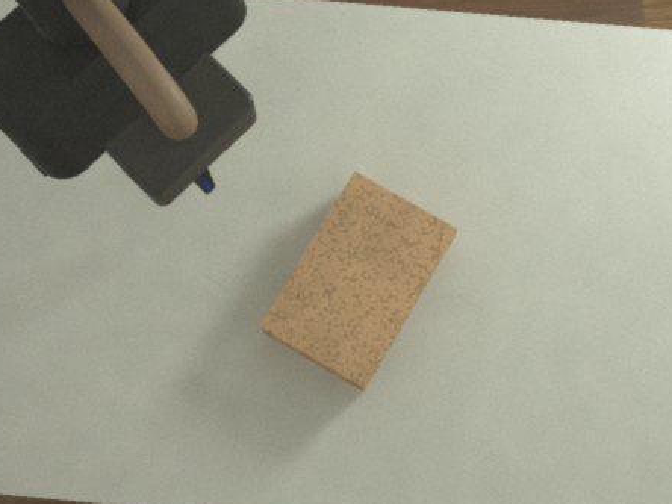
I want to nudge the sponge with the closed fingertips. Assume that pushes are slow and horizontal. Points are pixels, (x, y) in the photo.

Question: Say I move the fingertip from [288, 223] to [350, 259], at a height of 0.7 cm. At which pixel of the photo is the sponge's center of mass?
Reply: [359, 282]

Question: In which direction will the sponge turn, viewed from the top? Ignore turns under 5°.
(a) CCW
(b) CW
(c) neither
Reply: b
